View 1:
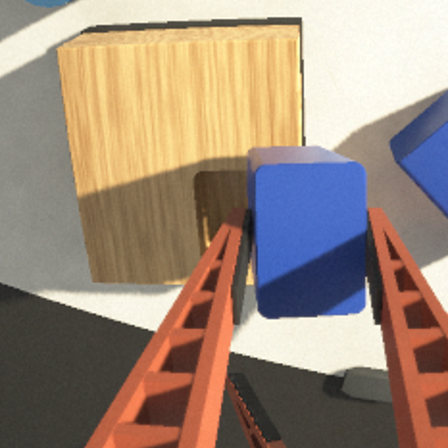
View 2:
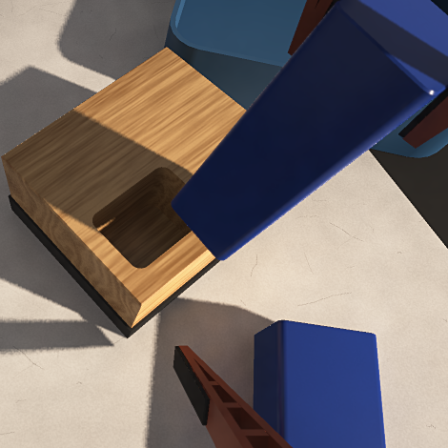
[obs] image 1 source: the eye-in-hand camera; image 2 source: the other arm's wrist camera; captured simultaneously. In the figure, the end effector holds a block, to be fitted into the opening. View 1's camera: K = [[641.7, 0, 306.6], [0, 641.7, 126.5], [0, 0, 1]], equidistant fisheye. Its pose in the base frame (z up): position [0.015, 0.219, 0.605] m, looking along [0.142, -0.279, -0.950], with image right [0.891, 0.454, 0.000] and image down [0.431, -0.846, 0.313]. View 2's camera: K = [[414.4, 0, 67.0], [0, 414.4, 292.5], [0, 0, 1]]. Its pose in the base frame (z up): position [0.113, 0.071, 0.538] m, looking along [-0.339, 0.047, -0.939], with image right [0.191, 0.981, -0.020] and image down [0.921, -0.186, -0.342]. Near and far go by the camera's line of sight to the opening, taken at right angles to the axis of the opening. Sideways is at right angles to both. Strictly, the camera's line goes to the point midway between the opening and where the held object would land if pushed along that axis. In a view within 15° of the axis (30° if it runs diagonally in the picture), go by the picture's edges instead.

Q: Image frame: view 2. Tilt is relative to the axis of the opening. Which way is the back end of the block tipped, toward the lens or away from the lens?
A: Away from the lens
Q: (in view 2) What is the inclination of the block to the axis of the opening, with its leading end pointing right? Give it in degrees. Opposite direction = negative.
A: -13.0
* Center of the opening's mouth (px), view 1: [236, 221]
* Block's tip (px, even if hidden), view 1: [287, 201]
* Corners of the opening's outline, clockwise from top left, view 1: [191, 171], [273, 169], [278, 267], [201, 268]
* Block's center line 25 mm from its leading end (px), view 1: [294, 214]
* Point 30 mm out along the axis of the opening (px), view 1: [226, 263]
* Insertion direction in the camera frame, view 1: [0.00, -0.31, 0.95]
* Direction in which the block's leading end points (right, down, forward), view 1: [-0.12, -0.03, 0.99]
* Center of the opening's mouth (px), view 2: [151, 215]
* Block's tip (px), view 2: [225, 211]
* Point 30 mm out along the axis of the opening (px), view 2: [168, 165]
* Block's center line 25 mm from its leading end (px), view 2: [278, 161]
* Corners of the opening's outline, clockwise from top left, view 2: [87, 219], [163, 163], [216, 211], [139, 272]
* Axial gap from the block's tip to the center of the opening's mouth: 12.9 mm
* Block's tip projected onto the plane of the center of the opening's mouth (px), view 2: [213, 229]
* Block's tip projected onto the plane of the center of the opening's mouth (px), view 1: [288, 186]
